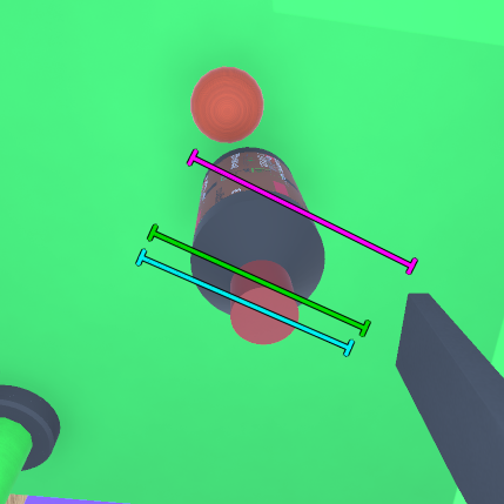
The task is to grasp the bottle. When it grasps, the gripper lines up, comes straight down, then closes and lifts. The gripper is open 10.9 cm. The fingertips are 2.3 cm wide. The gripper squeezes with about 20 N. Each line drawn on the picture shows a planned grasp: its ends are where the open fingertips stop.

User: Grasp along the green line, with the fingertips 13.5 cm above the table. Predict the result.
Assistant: It's held firmly, and lifts cleanly.
